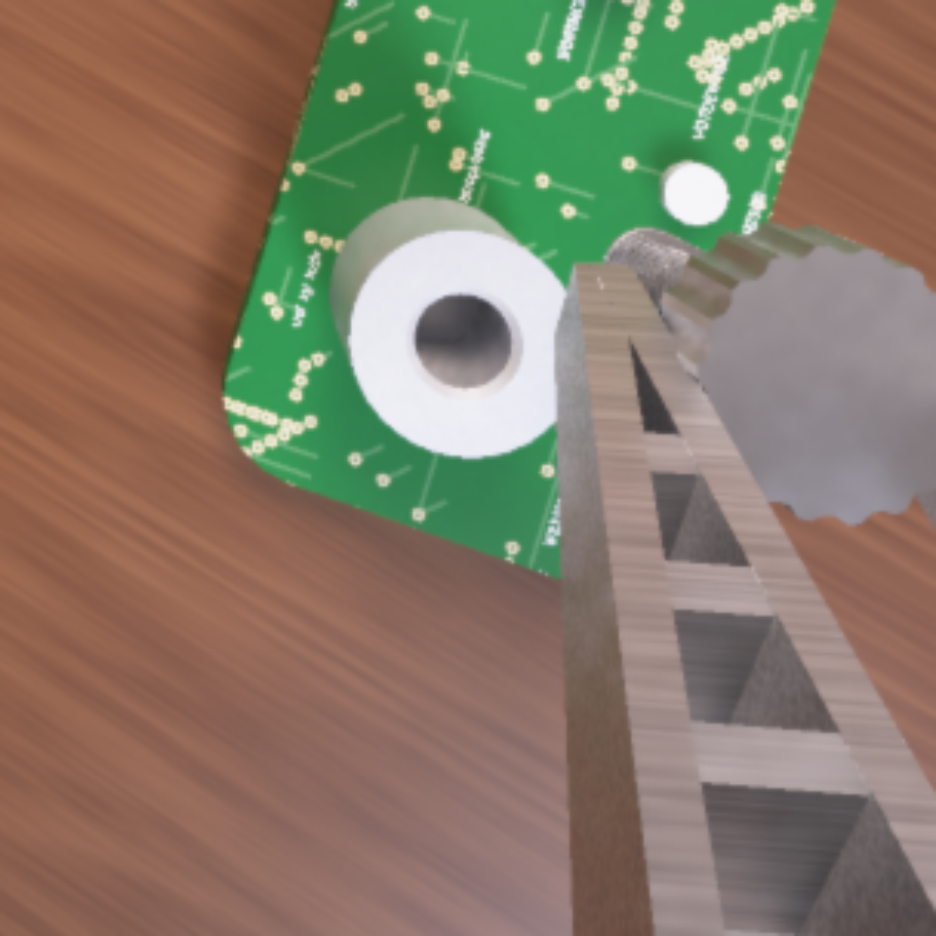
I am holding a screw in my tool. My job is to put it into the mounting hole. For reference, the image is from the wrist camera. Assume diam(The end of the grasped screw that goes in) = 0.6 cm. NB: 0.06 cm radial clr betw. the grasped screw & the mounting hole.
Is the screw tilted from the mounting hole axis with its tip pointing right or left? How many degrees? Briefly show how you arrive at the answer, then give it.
Tip at (645, 269)
20 mm back along its center line: (801, 362)
If it were straight, that would be at (765, 355)
The difference has a component of 36.6 px right
At about 19.61 px/mm, that's 36.6 / 19.61 = 1.9 mm
Its tail end leans asin(1.9 / 20) = 5° that way, so its tip points left
So: left, 5 degrees
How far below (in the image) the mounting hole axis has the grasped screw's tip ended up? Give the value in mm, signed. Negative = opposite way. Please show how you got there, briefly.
Tip at (645, 269), mounting hole at (464, 343)
Gap along the axis ≈ 9.5 mm
Pushed straight in, it lands at (603, 239)
Its miss has a component of 108.6 px up in the image
Scale that way ≈ 13.5 px/mm
Offset = 108.6 / 13.5 = 8.0 mm
So: -8.0
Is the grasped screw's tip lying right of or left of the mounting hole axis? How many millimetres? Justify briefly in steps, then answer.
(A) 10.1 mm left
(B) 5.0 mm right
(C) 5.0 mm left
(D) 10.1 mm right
Tip at (645, 269), mounting hole at (464, 343)
Gap along the axis ≈ 9.5 mm
Pushed straight in, it lands at (603, 239)
Its miss has a component of 141.0 px right
Scale that way ≈ 13.94 px/mm
Offset = 141.0 / 13.94 = 10.1 mm
So: D
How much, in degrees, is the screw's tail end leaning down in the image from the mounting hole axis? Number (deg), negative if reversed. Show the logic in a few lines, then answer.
Tip at (645, 269)
20 mm back along its center line: (801, 362)
If it were straight, that would be at (765, 355)
The difference has a component of 6.4 px down in the image
At about 18.62 px/mm, that's 6.4 / 18.62 = 0.3 mm
Its tail end leans asin(0.3 / 20) = 1° that way, so its tip points up in the image
So: +1
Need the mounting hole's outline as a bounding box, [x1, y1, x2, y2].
[415, 295, 513, 391]
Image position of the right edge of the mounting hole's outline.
(514, 345)
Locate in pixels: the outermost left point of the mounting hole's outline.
(415, 341)
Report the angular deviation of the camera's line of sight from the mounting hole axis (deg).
19 degrees
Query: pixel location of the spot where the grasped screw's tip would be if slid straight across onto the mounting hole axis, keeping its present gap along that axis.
(492, 382)
